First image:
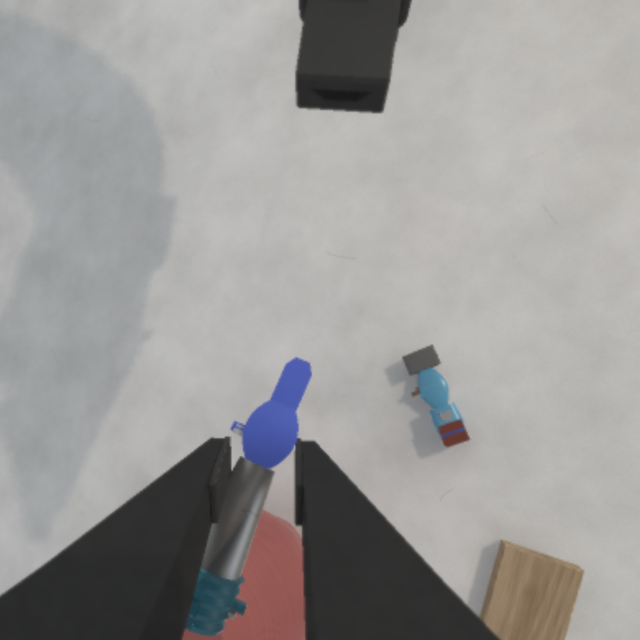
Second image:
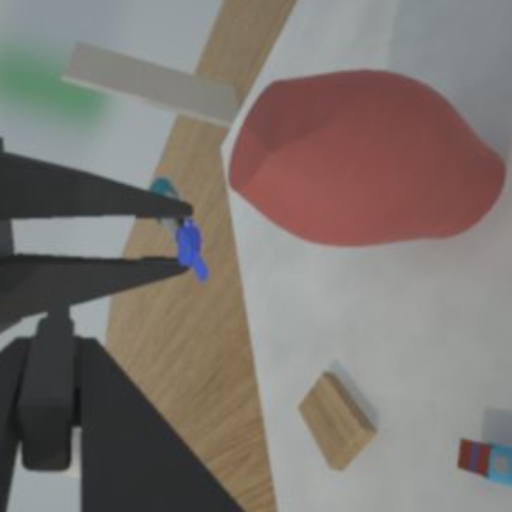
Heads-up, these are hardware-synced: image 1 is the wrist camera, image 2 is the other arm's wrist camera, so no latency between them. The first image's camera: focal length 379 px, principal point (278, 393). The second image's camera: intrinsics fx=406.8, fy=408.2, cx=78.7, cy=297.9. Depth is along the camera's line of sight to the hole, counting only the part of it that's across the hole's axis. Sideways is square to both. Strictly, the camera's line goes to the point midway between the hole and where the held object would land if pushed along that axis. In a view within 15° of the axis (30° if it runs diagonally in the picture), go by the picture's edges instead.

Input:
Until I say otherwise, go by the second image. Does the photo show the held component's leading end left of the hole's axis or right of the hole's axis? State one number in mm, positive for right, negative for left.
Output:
41.5
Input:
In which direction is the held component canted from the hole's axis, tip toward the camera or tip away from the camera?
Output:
away
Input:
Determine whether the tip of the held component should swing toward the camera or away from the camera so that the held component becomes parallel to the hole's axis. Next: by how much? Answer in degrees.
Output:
toward, 16 deg
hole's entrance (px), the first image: (340, 97)
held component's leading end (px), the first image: (302, 360)
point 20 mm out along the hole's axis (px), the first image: (318, 250)
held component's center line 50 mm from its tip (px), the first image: (214, 561)
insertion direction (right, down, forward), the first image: [0.14, -0.99, 0.05]
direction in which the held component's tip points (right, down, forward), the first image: [0.40, -0.91, 0.11]
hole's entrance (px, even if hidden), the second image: (59, 320)
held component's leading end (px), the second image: (206, 277)
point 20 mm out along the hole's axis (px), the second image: (63, 290)
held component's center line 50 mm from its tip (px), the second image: (166, 206)
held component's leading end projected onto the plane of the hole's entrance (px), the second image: (237, 314)
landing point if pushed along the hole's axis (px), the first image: (318, 249)
